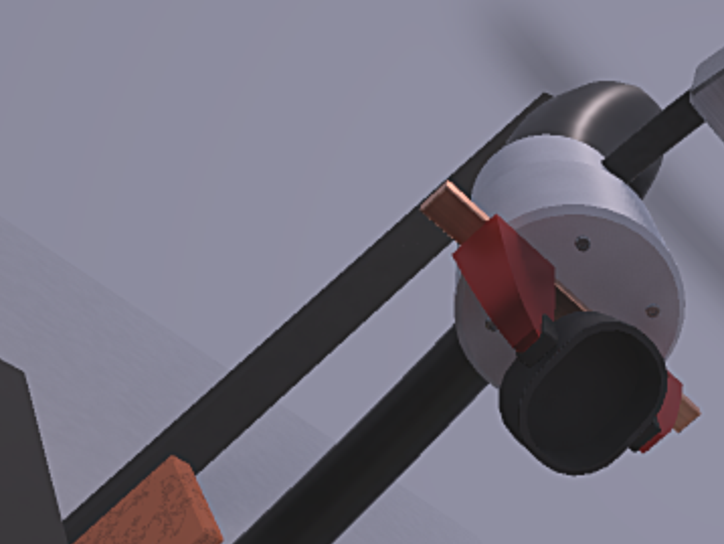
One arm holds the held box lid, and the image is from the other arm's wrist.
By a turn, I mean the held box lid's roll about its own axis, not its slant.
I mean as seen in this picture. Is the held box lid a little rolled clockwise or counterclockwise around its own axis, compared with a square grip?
Clockwise

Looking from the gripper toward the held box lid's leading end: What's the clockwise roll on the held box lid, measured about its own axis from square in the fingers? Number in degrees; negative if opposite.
-5
